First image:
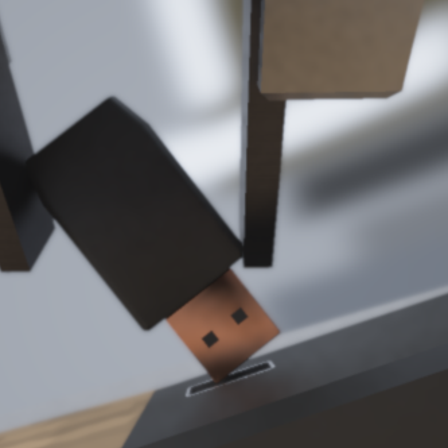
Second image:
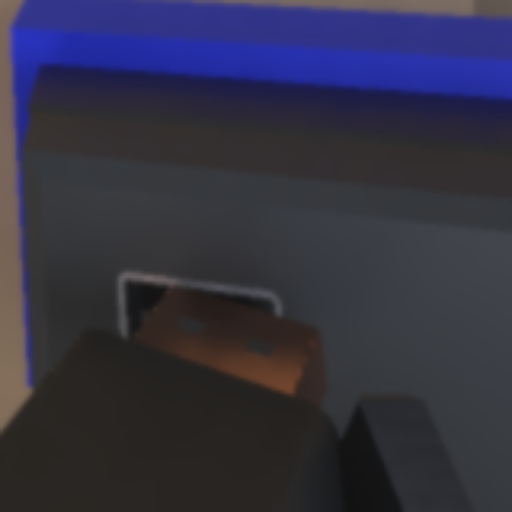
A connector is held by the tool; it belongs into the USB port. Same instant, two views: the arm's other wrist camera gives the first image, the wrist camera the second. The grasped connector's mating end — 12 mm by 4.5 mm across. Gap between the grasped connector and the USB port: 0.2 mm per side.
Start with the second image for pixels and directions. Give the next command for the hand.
Swing the connector's tail end 20.4 degrees to the right, pivoting on its tip. Move the connector 3.6 mm to the left. Then guide it straight in.
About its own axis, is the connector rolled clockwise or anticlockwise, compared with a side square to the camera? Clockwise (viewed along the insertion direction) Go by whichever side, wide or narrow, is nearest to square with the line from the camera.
Anticlockwise
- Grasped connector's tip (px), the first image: (247, 355)
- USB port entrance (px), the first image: (229, 378)
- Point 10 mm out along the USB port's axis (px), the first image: (208, 313)
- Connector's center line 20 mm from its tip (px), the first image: (164, 249)
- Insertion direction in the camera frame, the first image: [0.31, 0.95, -0.03]
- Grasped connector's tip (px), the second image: (246, 333)
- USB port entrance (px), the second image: (199, 320)
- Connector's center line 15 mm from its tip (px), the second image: (191, 435)
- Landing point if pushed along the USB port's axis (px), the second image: (243, 320)
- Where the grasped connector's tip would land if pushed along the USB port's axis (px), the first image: (252, 369)
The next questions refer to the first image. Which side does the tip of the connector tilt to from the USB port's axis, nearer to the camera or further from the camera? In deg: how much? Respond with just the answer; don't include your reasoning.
3.1 degrees further
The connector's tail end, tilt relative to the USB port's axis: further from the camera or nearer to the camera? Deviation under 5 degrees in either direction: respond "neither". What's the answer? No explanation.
neither
